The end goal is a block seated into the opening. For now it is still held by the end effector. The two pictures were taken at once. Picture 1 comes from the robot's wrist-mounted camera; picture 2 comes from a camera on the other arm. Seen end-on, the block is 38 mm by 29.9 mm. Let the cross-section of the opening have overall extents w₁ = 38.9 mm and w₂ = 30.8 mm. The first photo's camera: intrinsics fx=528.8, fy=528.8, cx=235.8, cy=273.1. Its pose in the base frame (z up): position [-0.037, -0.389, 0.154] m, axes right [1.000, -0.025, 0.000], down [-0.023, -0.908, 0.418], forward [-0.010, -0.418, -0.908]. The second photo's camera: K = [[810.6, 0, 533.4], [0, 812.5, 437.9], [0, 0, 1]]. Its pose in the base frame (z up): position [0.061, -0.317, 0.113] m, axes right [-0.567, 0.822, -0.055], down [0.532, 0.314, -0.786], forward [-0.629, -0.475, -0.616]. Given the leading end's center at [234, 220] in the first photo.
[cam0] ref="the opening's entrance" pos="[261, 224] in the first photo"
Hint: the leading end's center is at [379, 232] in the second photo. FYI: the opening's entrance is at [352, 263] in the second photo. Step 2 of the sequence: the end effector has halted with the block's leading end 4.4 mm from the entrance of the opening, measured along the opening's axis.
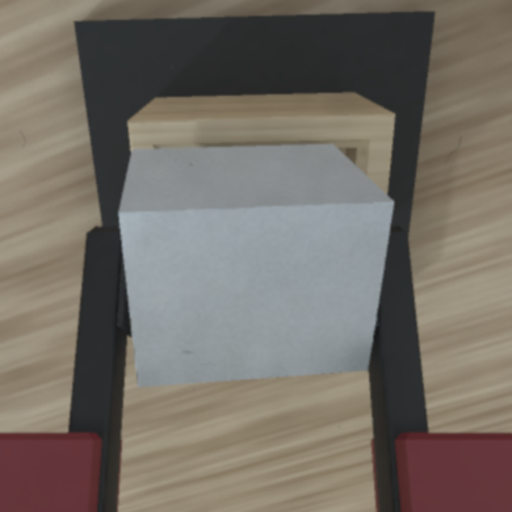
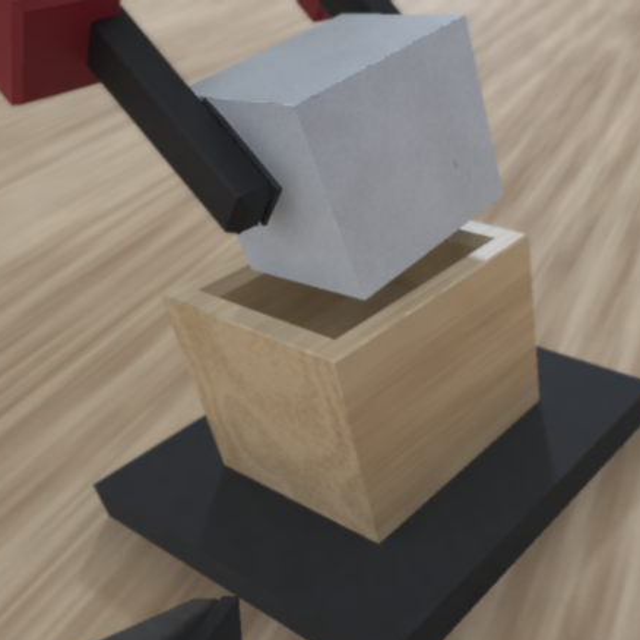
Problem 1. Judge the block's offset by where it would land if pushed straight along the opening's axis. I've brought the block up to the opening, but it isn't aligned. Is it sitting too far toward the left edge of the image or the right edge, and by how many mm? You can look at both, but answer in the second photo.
The right edge, 6 mm

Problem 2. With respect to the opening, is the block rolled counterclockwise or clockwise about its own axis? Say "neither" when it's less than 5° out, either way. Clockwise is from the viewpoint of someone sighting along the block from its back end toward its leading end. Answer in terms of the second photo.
neither

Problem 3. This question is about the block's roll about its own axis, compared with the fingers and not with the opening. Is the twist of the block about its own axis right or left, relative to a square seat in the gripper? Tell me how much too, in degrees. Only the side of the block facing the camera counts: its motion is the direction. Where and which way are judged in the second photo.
0°

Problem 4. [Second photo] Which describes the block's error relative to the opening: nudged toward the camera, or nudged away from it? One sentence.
It's nudged away from the camera.

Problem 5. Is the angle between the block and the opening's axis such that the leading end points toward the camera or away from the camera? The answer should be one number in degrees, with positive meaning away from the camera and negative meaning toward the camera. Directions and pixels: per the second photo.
1

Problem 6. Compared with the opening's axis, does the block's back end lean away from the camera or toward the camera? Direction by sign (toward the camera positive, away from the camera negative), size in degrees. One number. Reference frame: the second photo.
1

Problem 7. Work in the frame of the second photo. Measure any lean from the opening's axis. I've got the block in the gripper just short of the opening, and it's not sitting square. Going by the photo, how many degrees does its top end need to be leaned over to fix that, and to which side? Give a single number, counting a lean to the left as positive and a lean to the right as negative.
-7°

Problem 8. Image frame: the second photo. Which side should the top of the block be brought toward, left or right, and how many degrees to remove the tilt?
Right, 7°
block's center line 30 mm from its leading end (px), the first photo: [256, 295]
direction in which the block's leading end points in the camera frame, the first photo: [-0.11, -0.47, 0.87]
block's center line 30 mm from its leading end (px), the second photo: [324, 63]
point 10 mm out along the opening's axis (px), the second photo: [341, 211]
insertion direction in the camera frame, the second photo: [0.06, 0.79, 0.62]
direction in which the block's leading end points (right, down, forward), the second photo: [0.17, 0.74, 0.65]
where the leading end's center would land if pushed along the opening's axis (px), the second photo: [383, 254]
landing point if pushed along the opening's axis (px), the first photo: [234, 213]

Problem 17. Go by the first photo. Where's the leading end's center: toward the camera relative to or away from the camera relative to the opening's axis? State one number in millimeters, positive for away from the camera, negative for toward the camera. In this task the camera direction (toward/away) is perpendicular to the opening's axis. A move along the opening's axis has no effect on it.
-3
